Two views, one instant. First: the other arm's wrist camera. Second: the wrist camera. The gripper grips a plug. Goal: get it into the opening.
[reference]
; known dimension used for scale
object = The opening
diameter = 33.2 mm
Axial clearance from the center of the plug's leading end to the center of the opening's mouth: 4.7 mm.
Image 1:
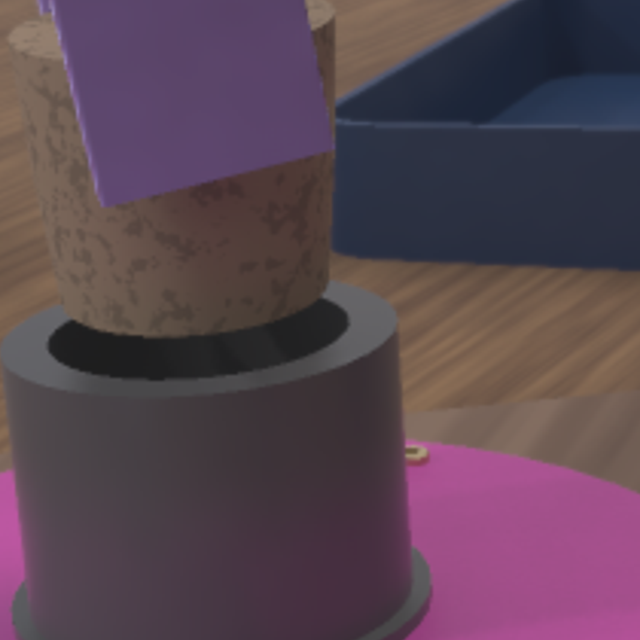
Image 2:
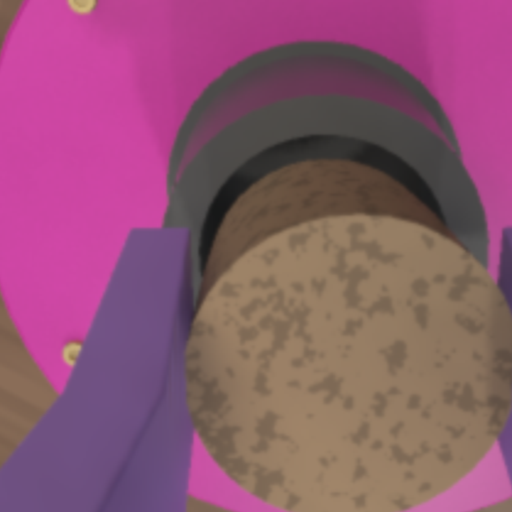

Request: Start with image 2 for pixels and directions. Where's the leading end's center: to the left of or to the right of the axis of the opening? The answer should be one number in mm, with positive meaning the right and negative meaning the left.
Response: -0.1
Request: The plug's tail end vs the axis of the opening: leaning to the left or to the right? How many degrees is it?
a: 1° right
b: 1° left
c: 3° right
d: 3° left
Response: c
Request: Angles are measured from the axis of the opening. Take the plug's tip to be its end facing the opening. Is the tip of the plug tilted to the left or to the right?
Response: The tip is tilted to the left.
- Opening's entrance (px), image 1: [198, 330]
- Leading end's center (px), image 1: [194, 289]
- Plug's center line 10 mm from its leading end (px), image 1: [187, 201]
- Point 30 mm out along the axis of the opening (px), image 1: [174, 59]
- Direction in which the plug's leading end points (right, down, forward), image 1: [0.08, 0.94, 0.33]
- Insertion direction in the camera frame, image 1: [0.08, 0.96, 0.28]
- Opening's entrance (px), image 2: [324, 256]
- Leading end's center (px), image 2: [325, 268]
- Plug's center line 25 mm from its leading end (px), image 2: [347, 355]
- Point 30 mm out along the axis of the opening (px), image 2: [337, 356]
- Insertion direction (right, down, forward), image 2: [0.01, -0.29, 0.96]
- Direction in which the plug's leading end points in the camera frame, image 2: [-0.04, -0.29, 0.96]
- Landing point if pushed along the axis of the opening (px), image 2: [323, 256]
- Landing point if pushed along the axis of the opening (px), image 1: [198, 330]
